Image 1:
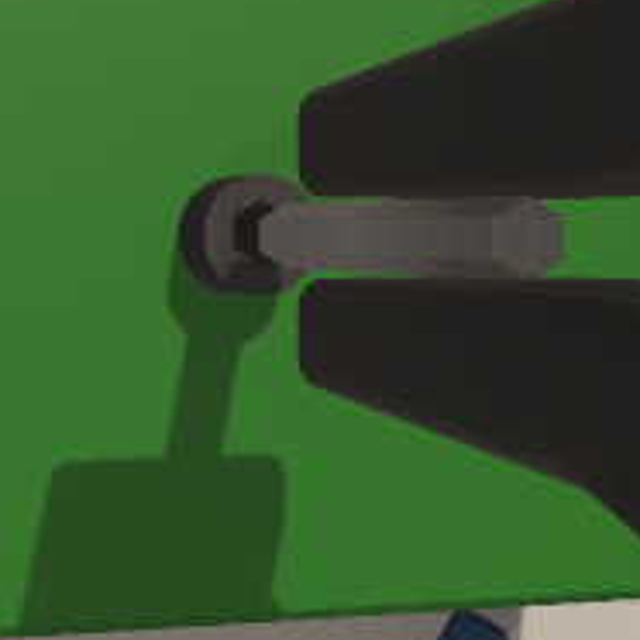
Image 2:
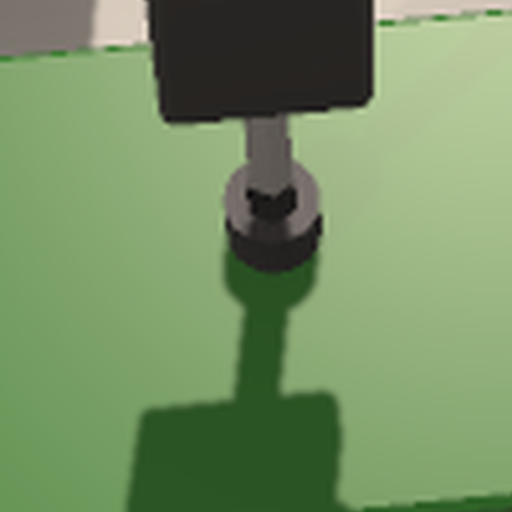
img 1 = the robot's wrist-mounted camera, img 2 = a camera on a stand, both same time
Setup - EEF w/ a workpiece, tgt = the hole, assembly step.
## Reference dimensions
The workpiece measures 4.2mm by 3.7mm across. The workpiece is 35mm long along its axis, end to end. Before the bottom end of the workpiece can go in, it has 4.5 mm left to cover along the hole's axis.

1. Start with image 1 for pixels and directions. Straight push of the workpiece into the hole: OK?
Yes. It's lined up and straight, so push it straight in.

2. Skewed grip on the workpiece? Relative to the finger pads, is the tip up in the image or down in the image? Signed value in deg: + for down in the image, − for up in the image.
-0.3
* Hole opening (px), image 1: (262, 235)
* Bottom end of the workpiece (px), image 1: (284, 235)
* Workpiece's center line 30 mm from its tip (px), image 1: (485, 238)
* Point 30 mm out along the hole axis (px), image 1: (448, 234)
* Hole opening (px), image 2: (271, 198)
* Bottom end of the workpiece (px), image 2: (270, 175)
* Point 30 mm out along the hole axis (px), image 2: (259, 24)
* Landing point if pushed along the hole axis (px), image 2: (272, 199)
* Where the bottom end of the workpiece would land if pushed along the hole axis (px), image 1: (262, 235)

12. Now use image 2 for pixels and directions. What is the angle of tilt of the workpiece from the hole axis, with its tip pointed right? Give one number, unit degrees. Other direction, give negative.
0.1
